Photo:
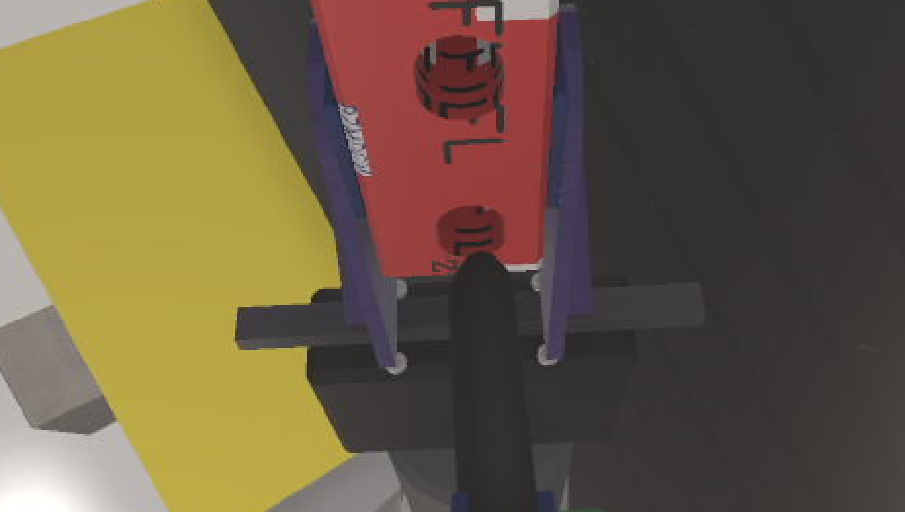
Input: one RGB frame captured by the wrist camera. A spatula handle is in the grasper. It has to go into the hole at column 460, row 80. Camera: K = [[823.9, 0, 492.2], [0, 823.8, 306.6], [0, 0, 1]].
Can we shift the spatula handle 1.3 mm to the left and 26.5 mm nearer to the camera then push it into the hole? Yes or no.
No. Tilt the spatula handle's rear end 4.9° further from the camera, pivoting on its leading end. Twist it 29.0° anticlockwise, as seen from its rear end. Then make that move, and guide it straight in.

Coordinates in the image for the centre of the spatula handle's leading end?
[477, 265]

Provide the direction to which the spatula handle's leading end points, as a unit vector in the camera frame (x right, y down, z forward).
[-0.08, -0.83, 0.56]

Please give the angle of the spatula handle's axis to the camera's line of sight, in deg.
53.0

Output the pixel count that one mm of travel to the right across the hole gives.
7.9

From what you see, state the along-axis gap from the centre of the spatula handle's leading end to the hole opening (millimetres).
11.1

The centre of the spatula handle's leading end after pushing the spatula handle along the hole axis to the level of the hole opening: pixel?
[474, 204]

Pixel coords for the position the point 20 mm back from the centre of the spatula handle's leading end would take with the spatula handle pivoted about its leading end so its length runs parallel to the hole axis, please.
[483, 389]

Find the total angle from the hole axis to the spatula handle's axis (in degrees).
5.2
